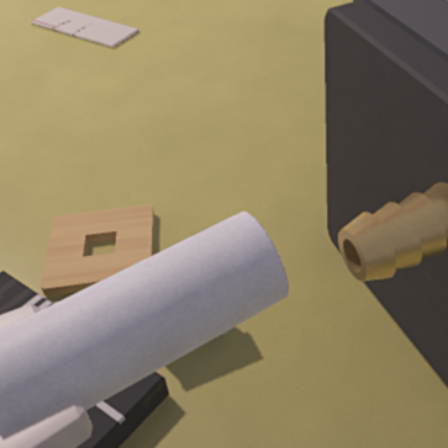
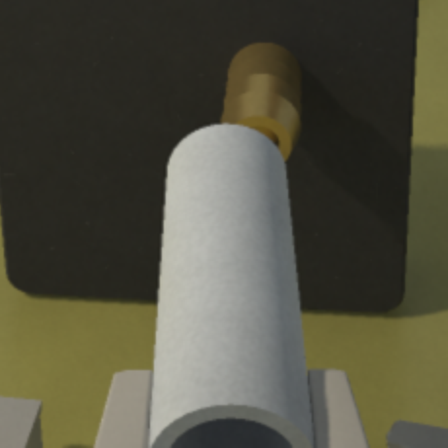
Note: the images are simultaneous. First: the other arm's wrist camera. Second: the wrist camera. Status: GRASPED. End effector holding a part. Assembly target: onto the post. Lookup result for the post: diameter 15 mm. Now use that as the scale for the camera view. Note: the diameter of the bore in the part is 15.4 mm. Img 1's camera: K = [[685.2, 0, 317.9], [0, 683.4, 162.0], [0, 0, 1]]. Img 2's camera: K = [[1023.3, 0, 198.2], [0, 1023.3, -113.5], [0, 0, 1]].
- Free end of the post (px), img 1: [351, 255]
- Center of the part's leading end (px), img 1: [264, 254]
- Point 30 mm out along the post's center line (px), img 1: [220, 310]
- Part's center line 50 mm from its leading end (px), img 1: [15, 385]
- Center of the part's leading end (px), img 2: [226, 173]
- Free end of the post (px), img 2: [259, 144]
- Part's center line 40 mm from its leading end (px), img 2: [229, 368]
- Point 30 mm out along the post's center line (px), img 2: [249, 250]
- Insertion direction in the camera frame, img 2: [0.10, -0.31, 0.95]
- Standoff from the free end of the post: 18.0 mm
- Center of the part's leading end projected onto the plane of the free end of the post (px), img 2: [234, 116]
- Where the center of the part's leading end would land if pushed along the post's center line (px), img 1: [341, 223]
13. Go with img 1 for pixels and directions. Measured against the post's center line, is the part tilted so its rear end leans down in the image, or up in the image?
Down
